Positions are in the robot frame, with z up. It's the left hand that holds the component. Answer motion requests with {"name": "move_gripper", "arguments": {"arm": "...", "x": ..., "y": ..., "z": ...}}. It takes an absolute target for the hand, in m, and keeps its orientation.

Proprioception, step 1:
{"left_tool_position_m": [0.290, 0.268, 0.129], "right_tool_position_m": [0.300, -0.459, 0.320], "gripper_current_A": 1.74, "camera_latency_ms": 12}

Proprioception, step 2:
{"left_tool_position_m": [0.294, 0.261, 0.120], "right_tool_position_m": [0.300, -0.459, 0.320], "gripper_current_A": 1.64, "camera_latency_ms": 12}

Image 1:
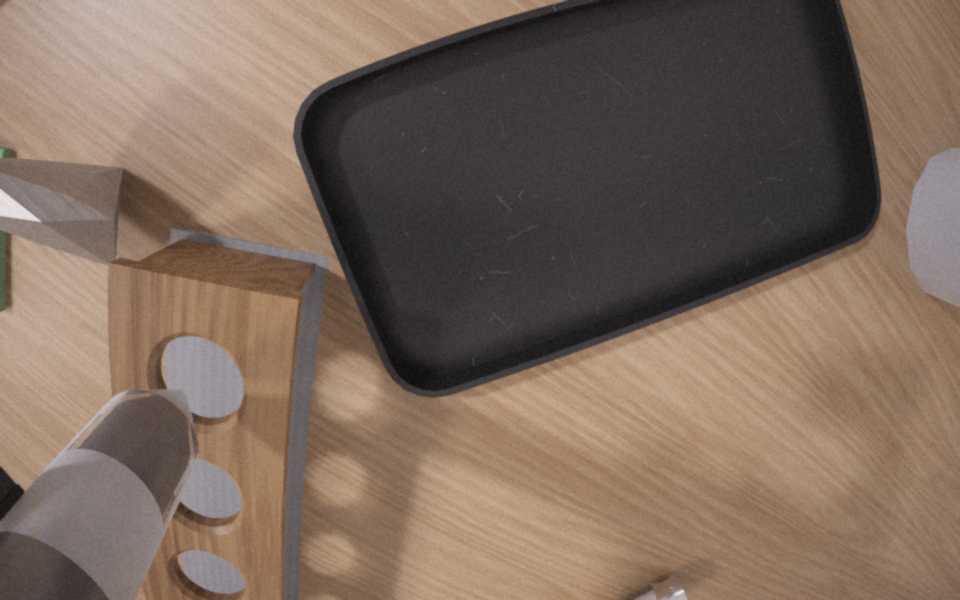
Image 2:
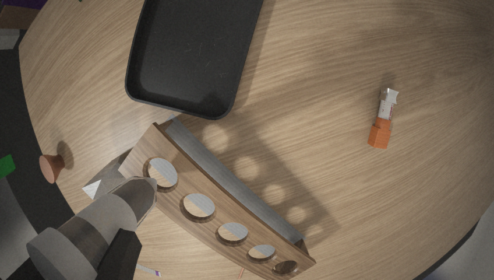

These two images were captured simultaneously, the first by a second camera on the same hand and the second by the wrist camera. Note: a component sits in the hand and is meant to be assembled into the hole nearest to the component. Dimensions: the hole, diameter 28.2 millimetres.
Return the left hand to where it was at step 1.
{"name": "move_gripper", "arguments": {"arm": "left", "x": 0.290, "y": 0.268, "z": 0.129}}
